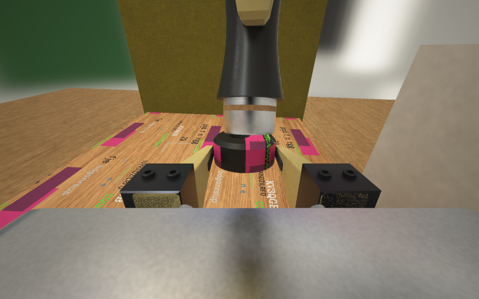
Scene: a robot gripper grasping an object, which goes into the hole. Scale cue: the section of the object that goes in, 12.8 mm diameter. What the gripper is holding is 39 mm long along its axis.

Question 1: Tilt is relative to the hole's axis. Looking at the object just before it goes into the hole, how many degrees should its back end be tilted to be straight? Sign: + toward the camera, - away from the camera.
+11°
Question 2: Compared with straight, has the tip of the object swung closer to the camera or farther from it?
closer
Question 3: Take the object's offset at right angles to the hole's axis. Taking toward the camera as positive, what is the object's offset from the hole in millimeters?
63 mm
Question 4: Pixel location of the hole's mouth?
[239, 135]
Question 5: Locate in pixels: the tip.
[248, 132]
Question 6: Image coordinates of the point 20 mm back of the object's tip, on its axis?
[251, 46]
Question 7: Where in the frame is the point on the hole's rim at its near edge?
[239, 138]
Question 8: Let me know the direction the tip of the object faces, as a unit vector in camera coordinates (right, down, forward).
[-0.02, 0.98, 0.17]
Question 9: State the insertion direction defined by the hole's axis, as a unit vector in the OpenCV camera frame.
[0.00, 0.94, 0.35]
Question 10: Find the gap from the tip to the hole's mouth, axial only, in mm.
19 mm
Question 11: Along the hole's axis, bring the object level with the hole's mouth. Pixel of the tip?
[247, 196]
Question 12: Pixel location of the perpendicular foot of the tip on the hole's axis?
[239, 103]
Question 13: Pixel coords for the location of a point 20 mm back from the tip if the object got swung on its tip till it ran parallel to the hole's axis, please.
[250, 40]
